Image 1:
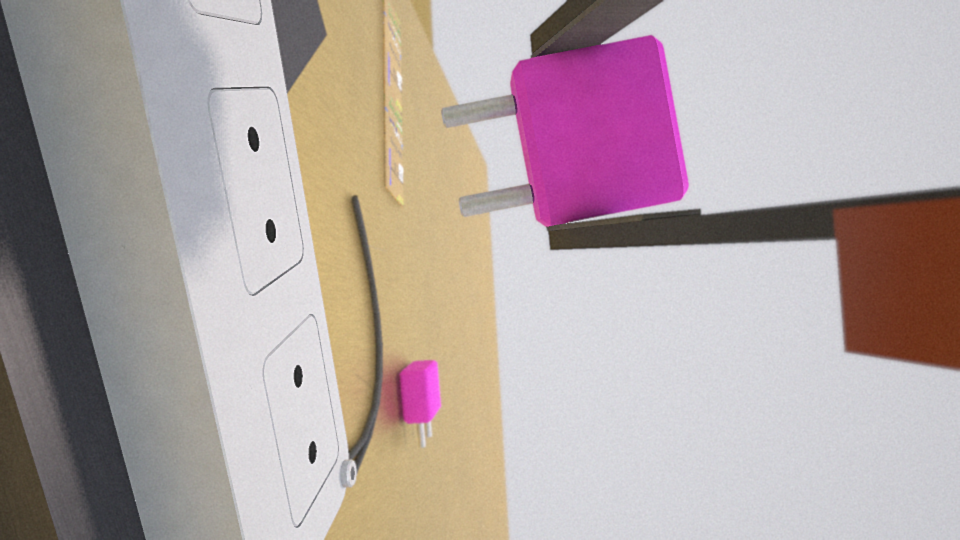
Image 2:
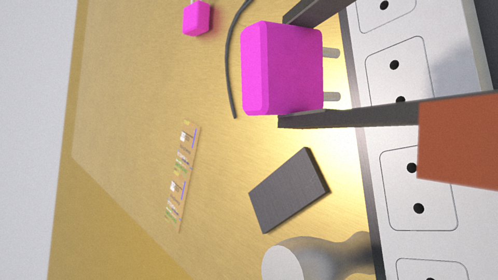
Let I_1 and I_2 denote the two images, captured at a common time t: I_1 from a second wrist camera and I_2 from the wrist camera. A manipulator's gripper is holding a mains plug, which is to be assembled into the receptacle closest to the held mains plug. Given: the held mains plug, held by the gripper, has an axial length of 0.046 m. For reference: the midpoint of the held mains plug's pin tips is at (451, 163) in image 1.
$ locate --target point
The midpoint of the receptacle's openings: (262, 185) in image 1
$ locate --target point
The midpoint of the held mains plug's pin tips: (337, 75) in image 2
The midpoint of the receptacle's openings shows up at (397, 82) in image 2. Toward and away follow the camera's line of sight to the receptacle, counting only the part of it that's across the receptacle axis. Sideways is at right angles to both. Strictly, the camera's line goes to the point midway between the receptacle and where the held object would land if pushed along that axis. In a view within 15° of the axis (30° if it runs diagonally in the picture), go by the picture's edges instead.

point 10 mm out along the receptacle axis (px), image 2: (387, 79)
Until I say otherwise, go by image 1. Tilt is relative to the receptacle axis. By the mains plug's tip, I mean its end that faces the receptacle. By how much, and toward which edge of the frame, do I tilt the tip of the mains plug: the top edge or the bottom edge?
5.7° toward the top edge
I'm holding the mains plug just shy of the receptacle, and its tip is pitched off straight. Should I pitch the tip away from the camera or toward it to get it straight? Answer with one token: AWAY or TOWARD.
AWAY
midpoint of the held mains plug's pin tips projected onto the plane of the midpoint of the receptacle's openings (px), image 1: (277, 179)
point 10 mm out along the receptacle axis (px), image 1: (308, 181)
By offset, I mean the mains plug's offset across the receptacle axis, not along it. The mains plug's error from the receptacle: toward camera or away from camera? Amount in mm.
Away from camera, 7.9 mm.
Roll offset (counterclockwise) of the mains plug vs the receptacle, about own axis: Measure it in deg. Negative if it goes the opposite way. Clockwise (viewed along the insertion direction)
-12.7
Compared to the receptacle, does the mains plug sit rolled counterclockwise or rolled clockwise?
clockwise
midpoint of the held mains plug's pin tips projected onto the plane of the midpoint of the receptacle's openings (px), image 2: (382, 88)
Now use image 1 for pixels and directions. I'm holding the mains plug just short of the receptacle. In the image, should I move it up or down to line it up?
down
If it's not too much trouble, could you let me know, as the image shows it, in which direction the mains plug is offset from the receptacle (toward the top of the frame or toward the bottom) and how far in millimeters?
Toward the top of the frame, 1.1 mm
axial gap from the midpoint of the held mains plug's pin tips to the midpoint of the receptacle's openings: 38.3 mm
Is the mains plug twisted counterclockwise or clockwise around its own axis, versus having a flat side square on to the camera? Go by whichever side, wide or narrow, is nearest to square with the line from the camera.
clockwise
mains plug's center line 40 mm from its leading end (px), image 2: (264, 70)
